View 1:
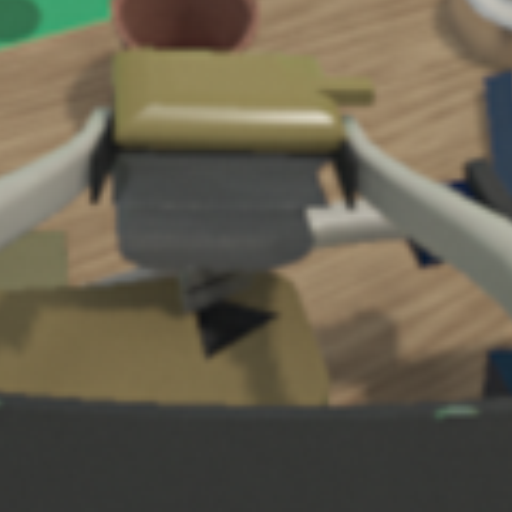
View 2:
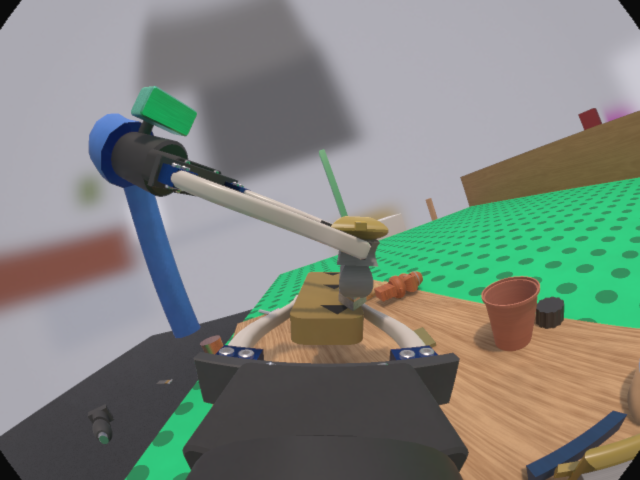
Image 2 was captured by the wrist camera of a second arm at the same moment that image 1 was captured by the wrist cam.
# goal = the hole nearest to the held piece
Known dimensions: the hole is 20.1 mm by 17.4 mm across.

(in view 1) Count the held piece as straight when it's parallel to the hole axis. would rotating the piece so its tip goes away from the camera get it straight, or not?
yes
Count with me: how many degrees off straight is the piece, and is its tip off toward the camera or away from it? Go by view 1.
3.2 degrees, toward the camera.
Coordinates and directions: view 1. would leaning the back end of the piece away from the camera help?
no
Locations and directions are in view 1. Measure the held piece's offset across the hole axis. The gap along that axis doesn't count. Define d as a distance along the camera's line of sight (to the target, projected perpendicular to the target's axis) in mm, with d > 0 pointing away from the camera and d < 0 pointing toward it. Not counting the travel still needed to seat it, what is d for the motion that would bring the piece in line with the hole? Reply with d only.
-9
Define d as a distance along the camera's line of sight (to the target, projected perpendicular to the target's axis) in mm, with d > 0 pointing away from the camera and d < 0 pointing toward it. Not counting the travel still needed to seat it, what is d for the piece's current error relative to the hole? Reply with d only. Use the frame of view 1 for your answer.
9
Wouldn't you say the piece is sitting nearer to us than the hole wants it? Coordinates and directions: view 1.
No
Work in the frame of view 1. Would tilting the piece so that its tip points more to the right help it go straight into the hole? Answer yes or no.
yes
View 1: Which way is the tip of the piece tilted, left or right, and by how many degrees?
Left, 4.4 degrees
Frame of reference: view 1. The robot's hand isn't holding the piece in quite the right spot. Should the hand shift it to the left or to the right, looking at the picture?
It should shift it to the right.
